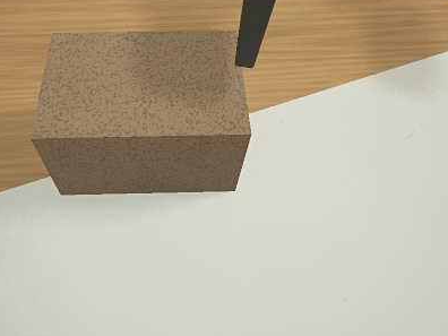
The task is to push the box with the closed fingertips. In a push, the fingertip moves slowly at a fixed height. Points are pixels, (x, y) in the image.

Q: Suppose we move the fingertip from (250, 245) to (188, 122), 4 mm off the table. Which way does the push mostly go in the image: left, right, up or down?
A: up

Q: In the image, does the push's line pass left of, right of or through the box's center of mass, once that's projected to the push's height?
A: Right of it

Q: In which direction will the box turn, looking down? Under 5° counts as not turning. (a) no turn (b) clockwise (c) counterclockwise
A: c
